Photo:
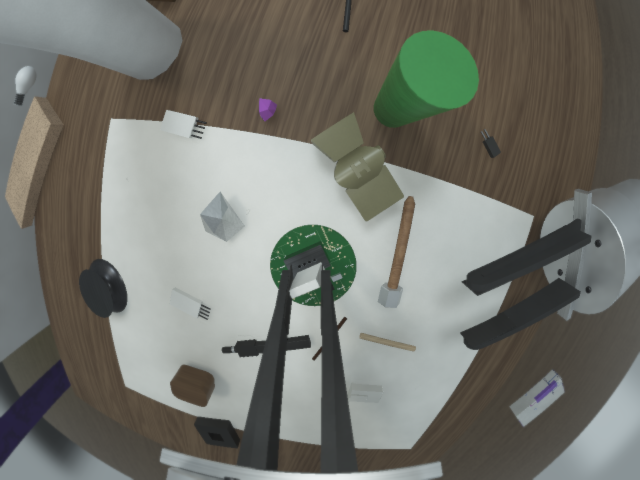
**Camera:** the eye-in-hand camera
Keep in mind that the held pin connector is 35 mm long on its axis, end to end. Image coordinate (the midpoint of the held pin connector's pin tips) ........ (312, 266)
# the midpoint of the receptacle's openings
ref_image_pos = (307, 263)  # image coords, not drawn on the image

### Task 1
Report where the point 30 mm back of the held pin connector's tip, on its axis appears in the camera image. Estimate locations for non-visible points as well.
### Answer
(305, 285)
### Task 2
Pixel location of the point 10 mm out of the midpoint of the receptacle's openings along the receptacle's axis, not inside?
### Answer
(305, 269)
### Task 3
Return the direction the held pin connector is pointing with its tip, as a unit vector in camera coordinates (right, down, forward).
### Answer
[0.08, -0.22, 0.97]
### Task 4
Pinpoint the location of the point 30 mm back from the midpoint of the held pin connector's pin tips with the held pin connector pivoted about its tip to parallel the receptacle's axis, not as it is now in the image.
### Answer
(310, 287)
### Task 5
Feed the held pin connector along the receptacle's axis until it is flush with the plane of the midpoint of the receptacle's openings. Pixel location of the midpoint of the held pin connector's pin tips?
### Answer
(313, 260)
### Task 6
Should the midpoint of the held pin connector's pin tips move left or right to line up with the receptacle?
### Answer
Left
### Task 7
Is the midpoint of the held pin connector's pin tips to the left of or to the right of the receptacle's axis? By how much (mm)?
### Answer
Right, 3.8 mm
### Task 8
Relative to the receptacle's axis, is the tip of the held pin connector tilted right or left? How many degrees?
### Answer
Right, 5 degrees
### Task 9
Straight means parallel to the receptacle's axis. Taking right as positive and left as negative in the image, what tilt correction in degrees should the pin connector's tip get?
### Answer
-5°
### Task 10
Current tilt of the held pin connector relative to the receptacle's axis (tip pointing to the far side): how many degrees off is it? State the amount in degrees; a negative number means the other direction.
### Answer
1
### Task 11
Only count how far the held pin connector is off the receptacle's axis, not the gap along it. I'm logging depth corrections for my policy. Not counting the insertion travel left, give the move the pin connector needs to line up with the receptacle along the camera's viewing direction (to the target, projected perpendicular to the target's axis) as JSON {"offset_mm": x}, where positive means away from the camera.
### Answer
{"offset_mm": 2.8}
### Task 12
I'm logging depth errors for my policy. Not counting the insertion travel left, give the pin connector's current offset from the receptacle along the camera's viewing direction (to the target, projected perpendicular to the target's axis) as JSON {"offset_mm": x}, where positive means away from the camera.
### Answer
{"offset_mm": -2.8}
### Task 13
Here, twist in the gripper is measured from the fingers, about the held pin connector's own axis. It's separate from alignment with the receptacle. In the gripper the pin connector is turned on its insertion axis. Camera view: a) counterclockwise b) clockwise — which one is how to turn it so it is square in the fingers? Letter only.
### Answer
b
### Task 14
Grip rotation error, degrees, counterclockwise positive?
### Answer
+26°
